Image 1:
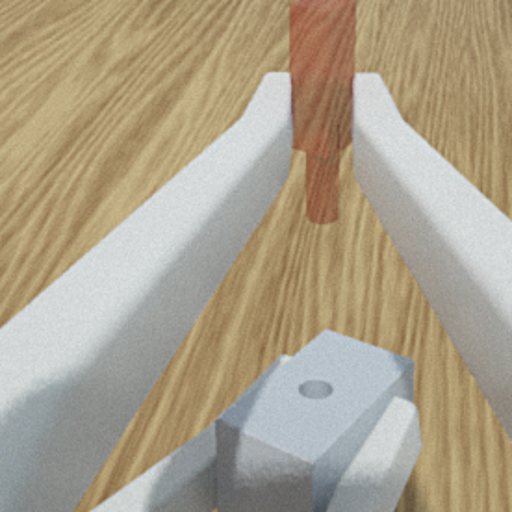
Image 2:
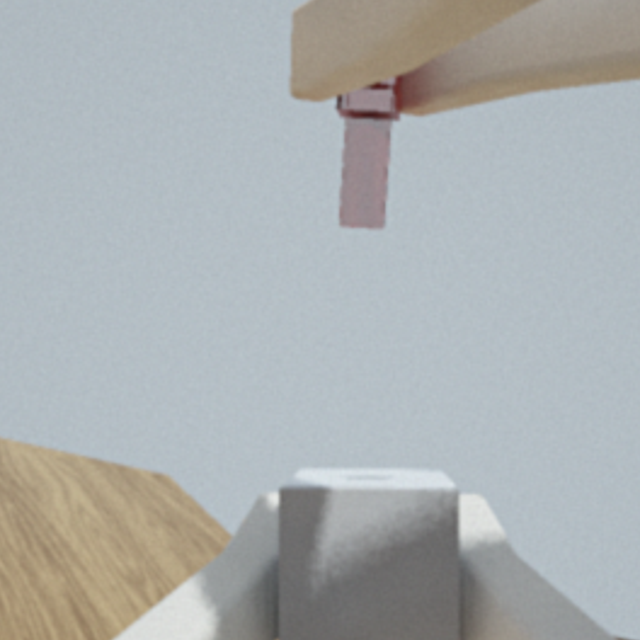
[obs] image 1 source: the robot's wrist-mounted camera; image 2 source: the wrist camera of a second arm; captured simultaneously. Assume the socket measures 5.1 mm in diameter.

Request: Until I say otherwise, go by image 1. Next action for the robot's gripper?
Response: Swing the held piece's rear end 7° away from the camera, pivoting on its tip. Shift the held piece 1 mm left and 3 mm towards the camera. Then guide it straight in.
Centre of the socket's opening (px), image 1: [315, 388]
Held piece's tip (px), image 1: [322, 216]
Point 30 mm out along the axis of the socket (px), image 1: [315, 199]
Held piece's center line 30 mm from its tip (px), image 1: [322, 23]
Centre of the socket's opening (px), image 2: [366, 477]
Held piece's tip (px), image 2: [361, 227]
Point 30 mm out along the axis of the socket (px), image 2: [367, 185]
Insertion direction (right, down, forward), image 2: [0.00, 1.00, 0.00]
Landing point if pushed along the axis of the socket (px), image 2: [360, 475]
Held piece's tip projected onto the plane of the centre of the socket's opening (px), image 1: [322, 377]
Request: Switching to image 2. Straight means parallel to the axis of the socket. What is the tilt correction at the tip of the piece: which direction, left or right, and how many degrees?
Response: Right, 4°
